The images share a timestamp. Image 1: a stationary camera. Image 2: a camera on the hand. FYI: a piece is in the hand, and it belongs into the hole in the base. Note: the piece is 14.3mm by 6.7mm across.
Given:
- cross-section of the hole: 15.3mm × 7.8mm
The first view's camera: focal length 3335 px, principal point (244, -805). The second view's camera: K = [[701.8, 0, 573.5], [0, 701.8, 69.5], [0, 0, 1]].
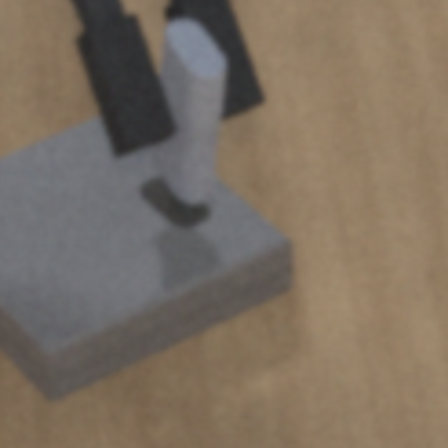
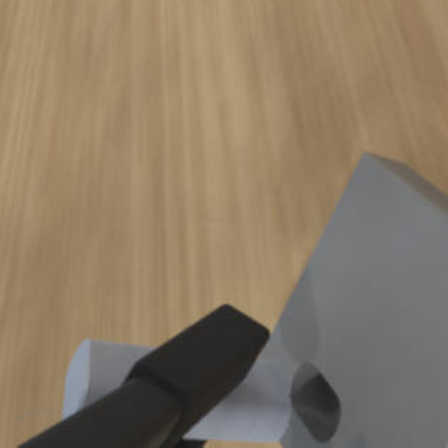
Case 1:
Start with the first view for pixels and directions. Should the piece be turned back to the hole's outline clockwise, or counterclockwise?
counterclockwise
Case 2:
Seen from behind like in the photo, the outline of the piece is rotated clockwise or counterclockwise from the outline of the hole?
clockwise
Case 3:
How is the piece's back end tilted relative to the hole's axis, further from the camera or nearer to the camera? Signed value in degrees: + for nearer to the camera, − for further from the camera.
+8.2
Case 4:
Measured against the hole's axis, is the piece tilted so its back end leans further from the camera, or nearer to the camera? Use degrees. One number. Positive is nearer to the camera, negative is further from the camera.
+8.2
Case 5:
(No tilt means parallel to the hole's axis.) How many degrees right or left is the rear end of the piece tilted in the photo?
6.0° right.
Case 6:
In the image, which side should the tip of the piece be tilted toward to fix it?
Right
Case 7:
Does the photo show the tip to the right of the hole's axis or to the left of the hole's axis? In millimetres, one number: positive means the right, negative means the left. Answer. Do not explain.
+1
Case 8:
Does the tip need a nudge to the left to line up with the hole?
yes
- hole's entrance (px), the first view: (175, 201)
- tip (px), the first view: (182, 175)
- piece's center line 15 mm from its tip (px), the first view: (189, 107)
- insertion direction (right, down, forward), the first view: [0.03, 0.94, 0.33]
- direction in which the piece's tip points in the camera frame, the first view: [-0.08, 0.88, 0.46]
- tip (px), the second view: (277, 400)
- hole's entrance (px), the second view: (314, 401)
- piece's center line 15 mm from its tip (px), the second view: (177, 392)
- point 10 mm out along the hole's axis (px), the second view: (258, 402)
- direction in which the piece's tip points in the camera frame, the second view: [0.70, 0.37, 0.61]
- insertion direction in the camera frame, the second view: [0.58, 0.34, 0.74]
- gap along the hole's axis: 6 mm
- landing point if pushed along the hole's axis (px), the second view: (308, 400)
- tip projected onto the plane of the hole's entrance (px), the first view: (183, 204)
